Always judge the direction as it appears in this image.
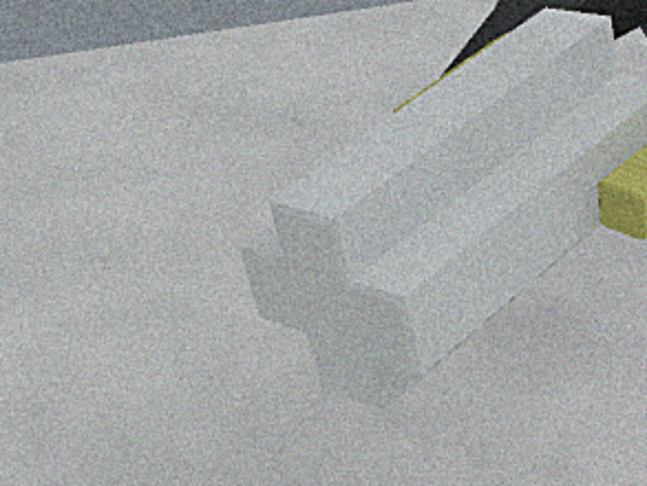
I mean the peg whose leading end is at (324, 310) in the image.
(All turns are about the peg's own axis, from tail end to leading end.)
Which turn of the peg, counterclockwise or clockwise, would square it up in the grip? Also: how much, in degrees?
6.0 deg clockwise
